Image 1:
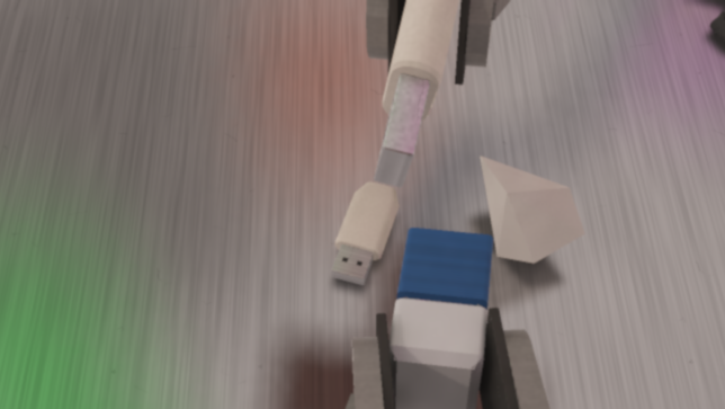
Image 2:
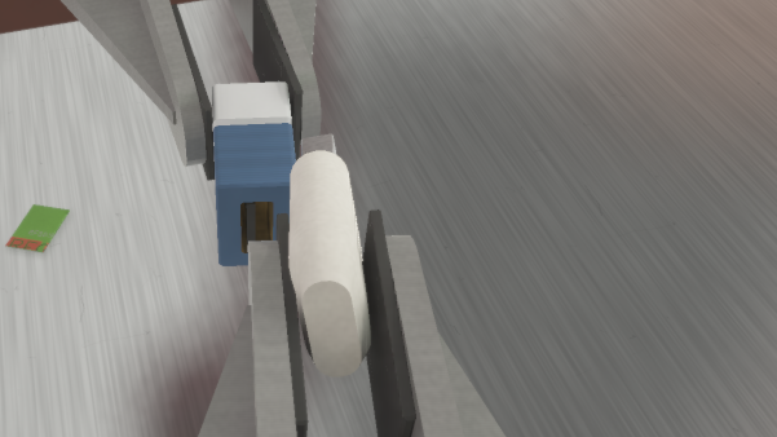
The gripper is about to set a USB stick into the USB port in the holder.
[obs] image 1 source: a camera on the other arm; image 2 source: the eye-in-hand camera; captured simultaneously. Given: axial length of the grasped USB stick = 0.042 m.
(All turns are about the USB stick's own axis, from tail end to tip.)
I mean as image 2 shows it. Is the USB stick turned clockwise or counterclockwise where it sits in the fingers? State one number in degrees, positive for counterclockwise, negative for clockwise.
+10.0
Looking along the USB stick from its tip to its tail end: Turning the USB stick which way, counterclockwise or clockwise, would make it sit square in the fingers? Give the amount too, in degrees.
10.0° counterclockwise
